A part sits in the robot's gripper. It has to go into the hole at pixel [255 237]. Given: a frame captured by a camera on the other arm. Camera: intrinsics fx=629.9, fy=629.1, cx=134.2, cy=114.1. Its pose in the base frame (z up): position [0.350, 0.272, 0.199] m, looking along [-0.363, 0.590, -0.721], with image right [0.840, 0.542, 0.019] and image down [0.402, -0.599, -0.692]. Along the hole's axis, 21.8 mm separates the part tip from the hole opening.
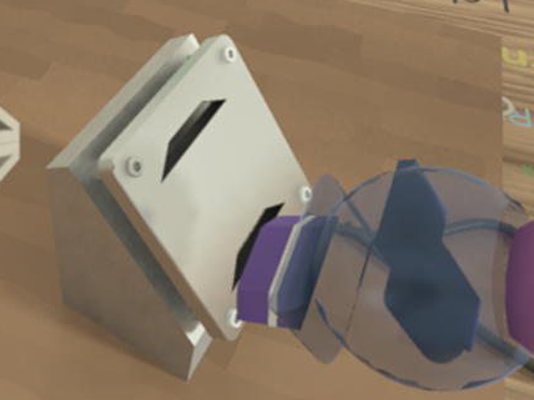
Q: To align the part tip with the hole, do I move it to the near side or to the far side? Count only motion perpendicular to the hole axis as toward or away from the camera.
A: far side

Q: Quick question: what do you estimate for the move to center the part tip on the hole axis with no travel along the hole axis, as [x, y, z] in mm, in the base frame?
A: [10.9, 24.4, -14.0]

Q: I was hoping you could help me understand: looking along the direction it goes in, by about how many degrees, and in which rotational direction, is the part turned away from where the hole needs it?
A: 10° counterclockwise

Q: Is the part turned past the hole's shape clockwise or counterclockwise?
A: counterclockwise

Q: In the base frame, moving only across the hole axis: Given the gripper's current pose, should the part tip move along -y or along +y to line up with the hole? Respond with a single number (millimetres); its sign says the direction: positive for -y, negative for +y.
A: -24.4

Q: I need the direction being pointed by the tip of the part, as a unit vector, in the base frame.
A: [-0.79, 0.00, -0.62]
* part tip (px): (253, 260)
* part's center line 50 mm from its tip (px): (492, 278)
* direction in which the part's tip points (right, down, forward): [-0.67, 0.11, 0.73]
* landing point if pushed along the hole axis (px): (183, 255)
